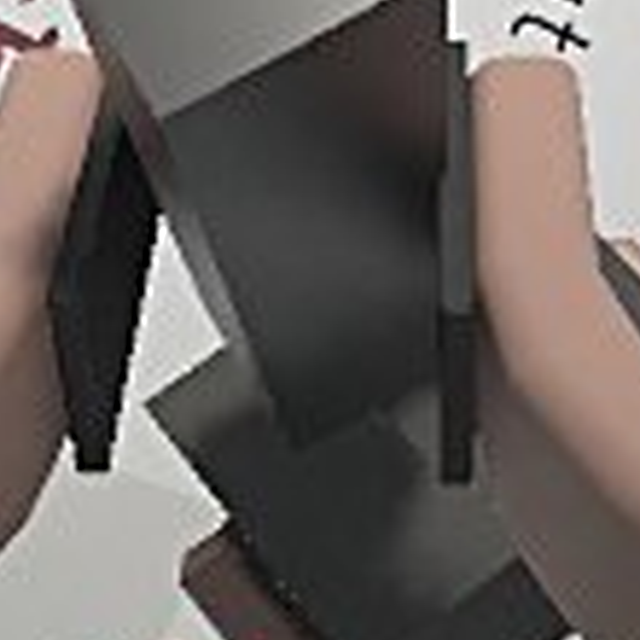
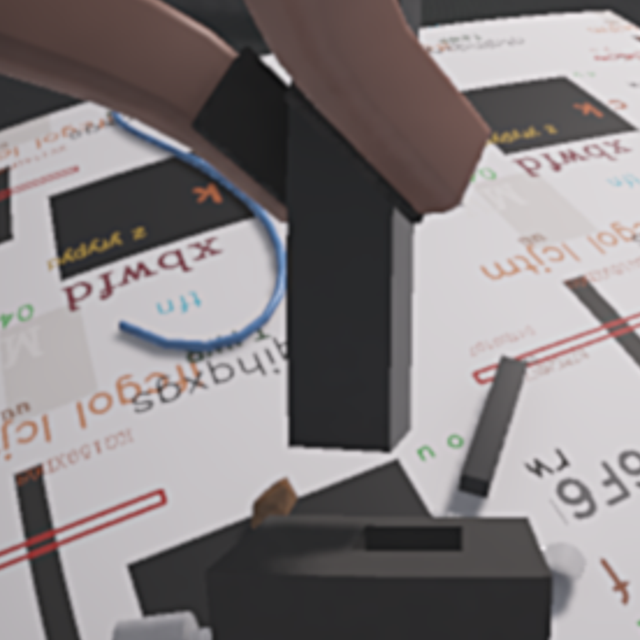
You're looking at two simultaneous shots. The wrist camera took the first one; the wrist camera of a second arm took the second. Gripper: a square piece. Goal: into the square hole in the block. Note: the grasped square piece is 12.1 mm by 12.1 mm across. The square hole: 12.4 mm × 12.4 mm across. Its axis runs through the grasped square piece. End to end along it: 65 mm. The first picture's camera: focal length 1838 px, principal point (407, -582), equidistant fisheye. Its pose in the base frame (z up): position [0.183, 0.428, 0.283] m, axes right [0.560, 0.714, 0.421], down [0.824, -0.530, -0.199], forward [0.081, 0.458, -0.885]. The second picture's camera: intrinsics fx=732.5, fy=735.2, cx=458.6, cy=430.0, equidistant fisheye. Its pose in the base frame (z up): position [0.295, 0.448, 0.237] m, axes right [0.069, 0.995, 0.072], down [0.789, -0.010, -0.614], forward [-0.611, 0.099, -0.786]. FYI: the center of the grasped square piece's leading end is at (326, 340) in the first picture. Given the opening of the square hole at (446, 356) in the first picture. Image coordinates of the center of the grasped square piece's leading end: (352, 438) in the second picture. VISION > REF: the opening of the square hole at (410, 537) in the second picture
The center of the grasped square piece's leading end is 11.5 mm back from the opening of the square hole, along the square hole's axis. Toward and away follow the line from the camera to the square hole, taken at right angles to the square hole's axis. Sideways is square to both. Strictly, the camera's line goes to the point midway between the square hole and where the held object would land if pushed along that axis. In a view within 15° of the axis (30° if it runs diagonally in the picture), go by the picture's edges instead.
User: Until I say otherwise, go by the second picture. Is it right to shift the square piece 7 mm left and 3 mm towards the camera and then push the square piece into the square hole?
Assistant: No. That move goes the wrong way. Tilt the square piece's back end 7° away from the camera, pivoting on its tip. Roll it 7° counterclockwise, as seen from its back end. Move the square piece 7 mm right and 3 mm towards the camera. Then push it straight in.
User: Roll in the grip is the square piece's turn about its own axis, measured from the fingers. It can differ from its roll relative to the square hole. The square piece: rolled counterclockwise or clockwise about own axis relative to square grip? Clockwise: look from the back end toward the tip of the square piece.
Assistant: counterclockwise
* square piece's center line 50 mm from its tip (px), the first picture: (260, 67)
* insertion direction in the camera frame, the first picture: [0.11, 0.73, 0.67]
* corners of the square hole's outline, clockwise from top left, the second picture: (365, 525), (462, 525), (462, 551), (351, 550)
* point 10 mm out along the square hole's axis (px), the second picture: (409, 453)
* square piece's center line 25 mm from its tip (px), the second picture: (353, 227)
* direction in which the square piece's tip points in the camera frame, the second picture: [-0.02, 0.98, 0.22]
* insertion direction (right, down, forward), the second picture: [0.00, 0.99, 0.10]
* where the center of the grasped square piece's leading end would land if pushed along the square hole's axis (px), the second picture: (354, 531)
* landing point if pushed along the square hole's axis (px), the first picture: (350, 388)
